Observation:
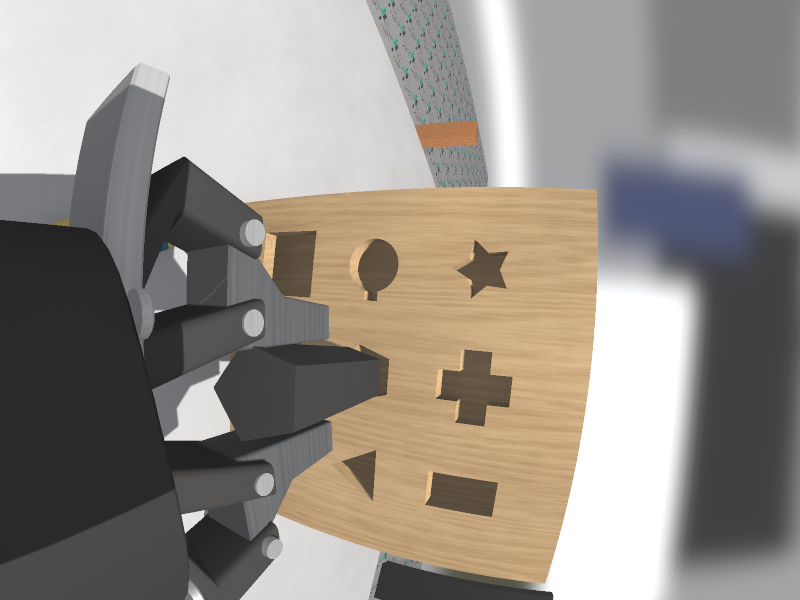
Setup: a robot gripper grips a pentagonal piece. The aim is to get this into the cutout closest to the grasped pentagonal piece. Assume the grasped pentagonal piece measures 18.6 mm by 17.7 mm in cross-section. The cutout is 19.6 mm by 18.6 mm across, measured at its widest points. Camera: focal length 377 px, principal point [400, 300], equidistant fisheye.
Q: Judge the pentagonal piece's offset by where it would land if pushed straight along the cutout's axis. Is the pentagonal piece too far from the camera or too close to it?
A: Too far from the camera, by 0.8 mm.
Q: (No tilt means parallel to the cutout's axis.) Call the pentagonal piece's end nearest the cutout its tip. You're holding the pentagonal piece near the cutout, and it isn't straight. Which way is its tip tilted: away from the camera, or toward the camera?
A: away
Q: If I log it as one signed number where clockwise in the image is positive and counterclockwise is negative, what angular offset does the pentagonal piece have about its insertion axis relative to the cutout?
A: -3°
